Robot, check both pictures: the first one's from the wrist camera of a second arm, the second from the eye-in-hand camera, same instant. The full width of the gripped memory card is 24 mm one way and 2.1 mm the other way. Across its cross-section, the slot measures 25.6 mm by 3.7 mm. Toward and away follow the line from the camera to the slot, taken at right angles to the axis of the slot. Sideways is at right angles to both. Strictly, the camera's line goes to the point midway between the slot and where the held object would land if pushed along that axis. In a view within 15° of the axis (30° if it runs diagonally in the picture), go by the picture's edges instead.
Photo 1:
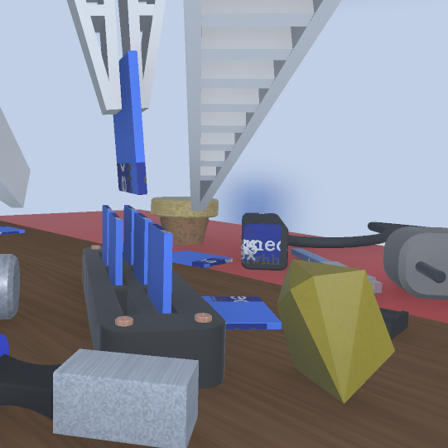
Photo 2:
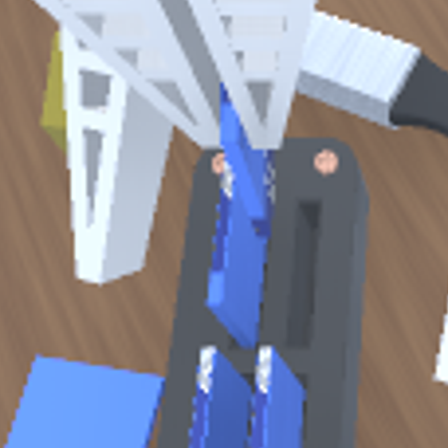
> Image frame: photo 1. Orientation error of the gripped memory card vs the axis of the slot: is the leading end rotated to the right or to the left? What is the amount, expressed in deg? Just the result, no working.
5° right
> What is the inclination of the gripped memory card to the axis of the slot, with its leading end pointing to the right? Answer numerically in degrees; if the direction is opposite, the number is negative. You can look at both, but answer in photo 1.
+5
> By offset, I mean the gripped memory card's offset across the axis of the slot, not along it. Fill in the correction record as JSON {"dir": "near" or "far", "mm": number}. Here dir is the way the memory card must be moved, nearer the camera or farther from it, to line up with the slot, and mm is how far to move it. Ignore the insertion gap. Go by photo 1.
{"dir": "far", "mm": 6.5}
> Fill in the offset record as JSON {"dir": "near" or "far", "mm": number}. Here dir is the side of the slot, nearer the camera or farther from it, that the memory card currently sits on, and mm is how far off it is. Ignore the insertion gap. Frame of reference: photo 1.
{"dir": "near", "mm": 6.5}
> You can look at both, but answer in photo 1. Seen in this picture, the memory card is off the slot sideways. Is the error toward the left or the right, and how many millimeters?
Toward the right, 1.1 mm
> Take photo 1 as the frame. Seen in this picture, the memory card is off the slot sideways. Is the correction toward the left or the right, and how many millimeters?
Toward the left, 1.1 mm
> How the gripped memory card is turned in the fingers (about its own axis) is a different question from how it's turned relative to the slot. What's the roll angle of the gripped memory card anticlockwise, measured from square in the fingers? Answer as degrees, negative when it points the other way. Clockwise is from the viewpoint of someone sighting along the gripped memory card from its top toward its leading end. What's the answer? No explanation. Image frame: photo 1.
+4
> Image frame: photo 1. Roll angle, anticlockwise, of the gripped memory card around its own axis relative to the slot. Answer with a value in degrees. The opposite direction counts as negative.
+5
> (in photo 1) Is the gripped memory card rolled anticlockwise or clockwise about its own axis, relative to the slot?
Anticlockwise
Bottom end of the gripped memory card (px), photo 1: [131, 192]
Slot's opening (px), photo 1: [126, 300]
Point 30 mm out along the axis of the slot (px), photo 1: [127, 186]
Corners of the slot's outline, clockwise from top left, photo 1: [114, 288], [127, 288], [140, 313], [124, 314]
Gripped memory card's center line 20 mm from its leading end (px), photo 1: [125, 110]
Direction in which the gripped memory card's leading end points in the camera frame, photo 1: [0.07, 0.99, 0.08]
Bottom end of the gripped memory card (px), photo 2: [265, 161]
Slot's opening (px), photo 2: [301, 272]
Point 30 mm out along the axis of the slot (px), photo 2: [261, 199]
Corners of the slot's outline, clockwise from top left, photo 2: [297, 201], [318, 201], [307, 347], [284, 347]
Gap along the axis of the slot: 28.8 mm
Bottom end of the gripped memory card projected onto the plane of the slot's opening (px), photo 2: [303, 235]
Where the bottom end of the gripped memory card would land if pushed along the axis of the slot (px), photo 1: [130, 307]
